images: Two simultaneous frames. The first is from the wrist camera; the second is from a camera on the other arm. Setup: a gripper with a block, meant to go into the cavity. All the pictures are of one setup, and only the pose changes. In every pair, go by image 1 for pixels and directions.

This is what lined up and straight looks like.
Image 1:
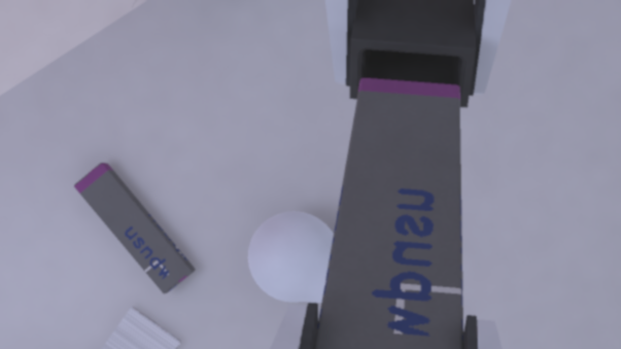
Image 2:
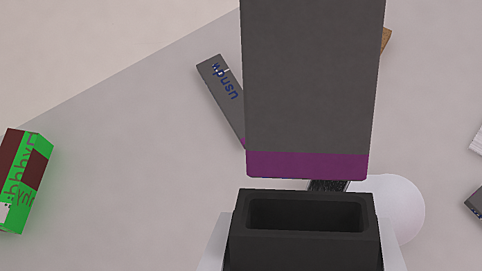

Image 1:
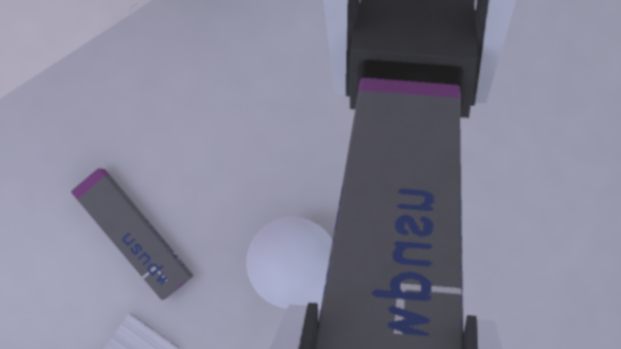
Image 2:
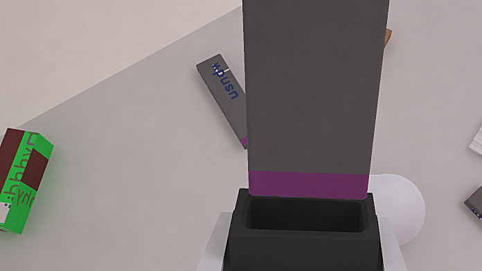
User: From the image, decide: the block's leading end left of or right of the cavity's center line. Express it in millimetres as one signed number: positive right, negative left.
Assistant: -0.4
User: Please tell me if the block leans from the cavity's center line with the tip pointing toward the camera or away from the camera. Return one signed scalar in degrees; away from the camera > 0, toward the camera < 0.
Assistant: 0
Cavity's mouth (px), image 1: (411, 85)
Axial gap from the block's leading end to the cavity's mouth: 6.2 mm
